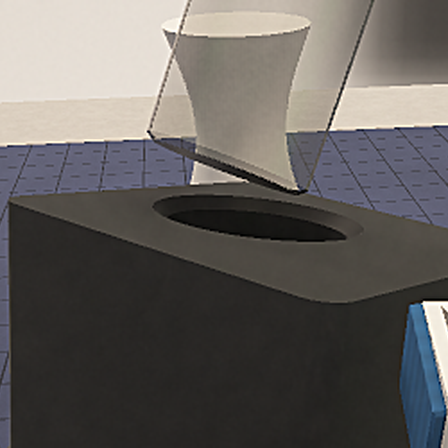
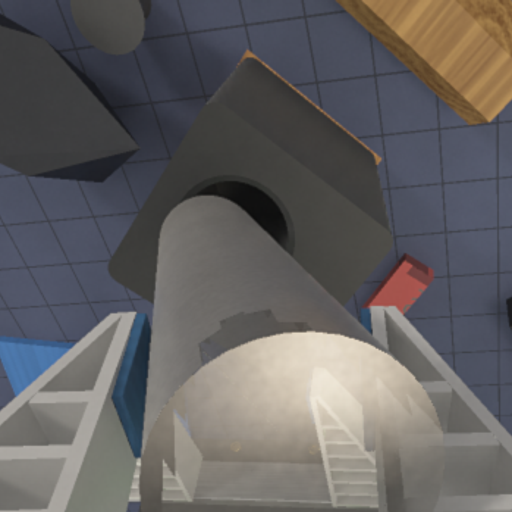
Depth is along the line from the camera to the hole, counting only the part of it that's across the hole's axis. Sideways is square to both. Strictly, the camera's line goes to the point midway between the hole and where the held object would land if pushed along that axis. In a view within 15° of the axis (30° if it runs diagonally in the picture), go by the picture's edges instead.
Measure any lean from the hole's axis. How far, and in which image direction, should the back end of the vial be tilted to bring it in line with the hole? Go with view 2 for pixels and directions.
7° to the left
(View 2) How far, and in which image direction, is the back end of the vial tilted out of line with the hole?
7° to the right
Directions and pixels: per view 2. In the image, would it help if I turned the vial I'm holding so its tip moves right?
Yes
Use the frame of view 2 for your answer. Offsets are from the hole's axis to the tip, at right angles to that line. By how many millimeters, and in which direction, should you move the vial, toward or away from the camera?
2.6 mm toward the camera
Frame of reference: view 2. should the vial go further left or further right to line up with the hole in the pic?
further right
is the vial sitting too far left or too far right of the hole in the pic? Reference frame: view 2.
too far left
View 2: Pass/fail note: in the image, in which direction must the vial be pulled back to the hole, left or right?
Right
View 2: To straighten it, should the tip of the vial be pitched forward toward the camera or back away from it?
The tip should be pitched forward toward the camera.
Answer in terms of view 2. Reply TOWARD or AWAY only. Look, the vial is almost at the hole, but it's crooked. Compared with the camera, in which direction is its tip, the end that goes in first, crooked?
AWAY
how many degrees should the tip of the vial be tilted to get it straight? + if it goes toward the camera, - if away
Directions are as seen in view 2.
+16°
